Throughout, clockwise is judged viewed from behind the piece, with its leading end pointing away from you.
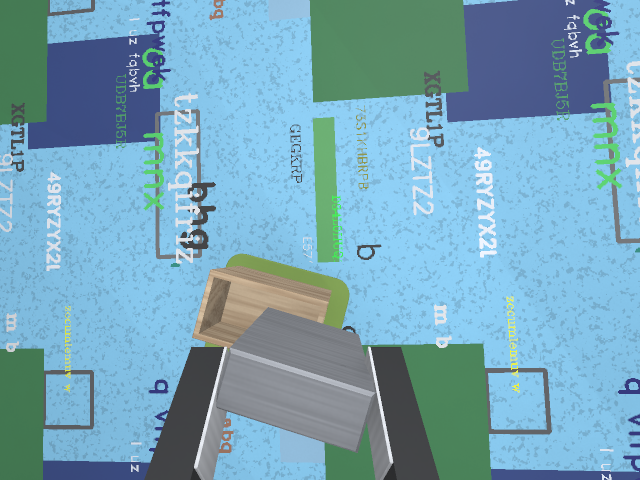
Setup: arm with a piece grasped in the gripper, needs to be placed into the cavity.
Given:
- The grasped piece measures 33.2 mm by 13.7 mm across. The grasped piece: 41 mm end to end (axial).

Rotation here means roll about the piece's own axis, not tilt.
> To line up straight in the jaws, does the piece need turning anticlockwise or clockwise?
Anticlockwise

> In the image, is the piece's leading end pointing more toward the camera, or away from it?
Away

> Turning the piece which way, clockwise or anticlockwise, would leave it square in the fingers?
Anticlockwise
